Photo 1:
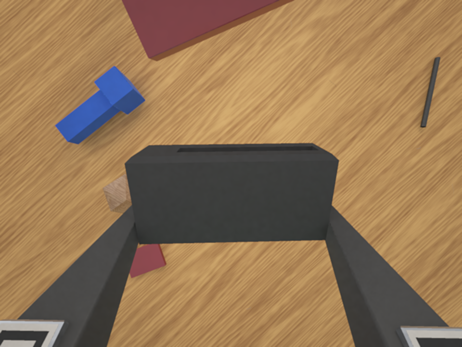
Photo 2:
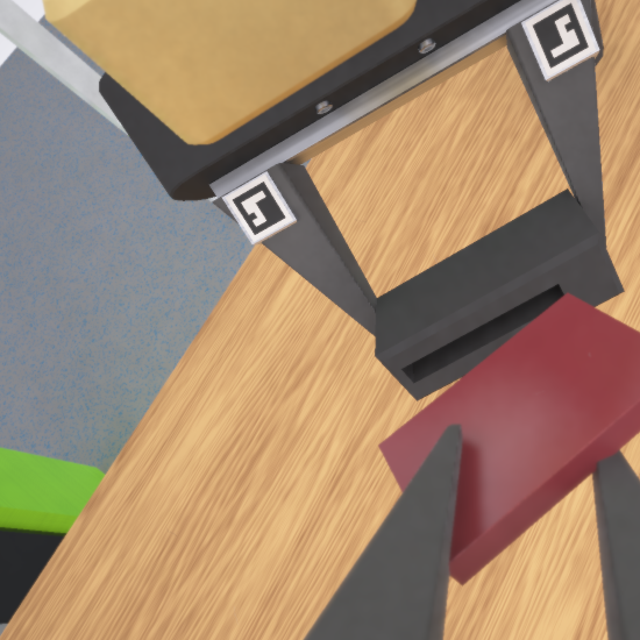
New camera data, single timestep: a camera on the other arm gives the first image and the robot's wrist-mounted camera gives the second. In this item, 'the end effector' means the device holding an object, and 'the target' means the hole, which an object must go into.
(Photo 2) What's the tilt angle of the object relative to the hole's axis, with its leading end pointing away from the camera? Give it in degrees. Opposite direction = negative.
8
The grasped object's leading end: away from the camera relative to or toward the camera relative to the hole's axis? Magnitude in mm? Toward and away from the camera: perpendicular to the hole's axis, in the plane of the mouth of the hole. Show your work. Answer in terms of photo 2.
Photo 2: leading end at (482, 376), hole at (483, 335)
Photo 1: leading end at (245, 19), hole at (247, 149)
Let g be the gap along the axis, d the offset away from photo 2's camera, and s the offset to the right in photo 2
s ≈ -2.7 mm
In photo 2 it looks 9.0 mm out along the axis: 0.59 g + 0.81 d + 0.01 s = 9.0
In photo 1 it looks 34.2 mm out along the axis: 0.97 g + 0.23 d + 0.05 s = 34.2
Solving: g = 39.6 mm, d = -17.7 mm
=> toward, 17.7 mm
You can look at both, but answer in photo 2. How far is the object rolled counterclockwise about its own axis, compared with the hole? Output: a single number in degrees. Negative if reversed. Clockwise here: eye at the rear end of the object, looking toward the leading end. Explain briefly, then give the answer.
Across its leading end, its midline runs from (386, 453) to (572, 303)
Matched to the hole, that would run from (388, 455) to (571, 301)
So it's rolled about 1° clockwise
=> -1
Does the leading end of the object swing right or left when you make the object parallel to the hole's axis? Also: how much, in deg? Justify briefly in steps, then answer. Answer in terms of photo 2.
Leading end at (482, 376)
30 mm back along its center line: (550, 444)
If it were straight, that would be at (504, 477)
The difference has a component of 52.0 px right
At about 5.35 px/mm, that's 52.0 / 5.35 = 9.7 mm
Its rear end leans asin(9.7 / 30) = 19° that way, so its leading end points left
=> right, 19°
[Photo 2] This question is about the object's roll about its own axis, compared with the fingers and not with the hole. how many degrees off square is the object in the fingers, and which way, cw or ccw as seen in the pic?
29° ccw
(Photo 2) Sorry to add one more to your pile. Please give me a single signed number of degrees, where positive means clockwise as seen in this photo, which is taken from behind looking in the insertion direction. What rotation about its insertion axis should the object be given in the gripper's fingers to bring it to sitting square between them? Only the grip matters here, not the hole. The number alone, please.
29
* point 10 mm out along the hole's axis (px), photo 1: (247, 123)
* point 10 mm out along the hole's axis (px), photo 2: (488, 355)
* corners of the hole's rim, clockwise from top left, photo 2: (401, 369), (558, 283), (567, 301), (414, 383)
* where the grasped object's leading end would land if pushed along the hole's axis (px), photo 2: (463, 289)
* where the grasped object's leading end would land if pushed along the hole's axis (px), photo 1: (243, 161)
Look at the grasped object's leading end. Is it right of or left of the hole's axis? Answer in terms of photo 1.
left
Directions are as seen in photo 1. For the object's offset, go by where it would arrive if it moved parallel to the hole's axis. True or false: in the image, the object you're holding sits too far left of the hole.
True
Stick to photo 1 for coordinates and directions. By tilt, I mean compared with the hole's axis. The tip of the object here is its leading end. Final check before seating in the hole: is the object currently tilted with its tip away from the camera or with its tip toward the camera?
It is tilted with its tip 3° away from the camera.
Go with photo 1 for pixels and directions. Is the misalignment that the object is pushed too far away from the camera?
No
